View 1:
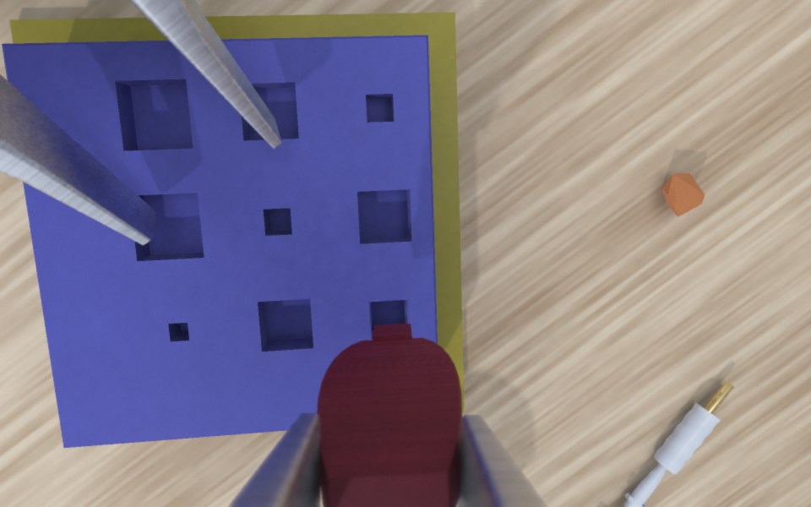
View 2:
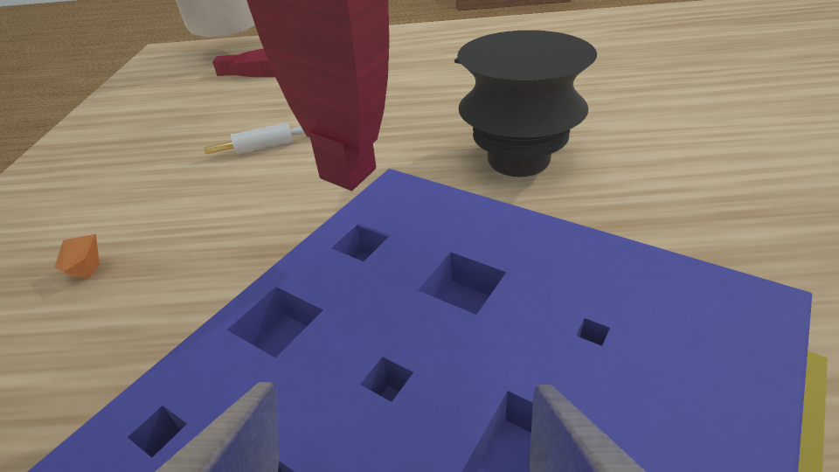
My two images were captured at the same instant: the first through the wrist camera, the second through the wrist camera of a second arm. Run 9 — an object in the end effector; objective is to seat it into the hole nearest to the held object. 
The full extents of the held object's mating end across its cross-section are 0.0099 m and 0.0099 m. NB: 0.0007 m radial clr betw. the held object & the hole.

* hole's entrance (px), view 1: (389, 318)
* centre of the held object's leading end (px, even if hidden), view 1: (393, 341)
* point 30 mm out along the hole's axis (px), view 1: (396, 351)
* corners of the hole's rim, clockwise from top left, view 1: (370, 302), (406, 300), (408, 335), (372, 337)
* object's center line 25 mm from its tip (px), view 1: (392, 369)
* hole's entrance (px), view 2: (359, 241)
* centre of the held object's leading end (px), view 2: (348, 174)
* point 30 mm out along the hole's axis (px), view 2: (341, 143)
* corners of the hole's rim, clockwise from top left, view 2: (330, 246), (356, 223), (388, 235), (363, 260)
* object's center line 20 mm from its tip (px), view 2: (334, 101)
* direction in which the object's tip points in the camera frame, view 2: [0.05, 0.70, 0.71]
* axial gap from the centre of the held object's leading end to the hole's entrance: 21.5 mm
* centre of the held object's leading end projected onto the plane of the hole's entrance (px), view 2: (360, 241)
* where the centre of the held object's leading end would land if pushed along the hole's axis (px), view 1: (388, 319)
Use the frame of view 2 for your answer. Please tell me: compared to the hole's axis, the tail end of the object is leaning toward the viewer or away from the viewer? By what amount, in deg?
6 degrees toward
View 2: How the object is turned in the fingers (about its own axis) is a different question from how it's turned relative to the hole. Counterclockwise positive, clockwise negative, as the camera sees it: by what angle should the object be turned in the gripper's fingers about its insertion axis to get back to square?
-3°
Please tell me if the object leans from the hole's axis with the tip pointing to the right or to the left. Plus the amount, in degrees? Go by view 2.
0 degrees
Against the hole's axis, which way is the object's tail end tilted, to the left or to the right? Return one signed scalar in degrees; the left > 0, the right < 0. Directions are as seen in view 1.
3
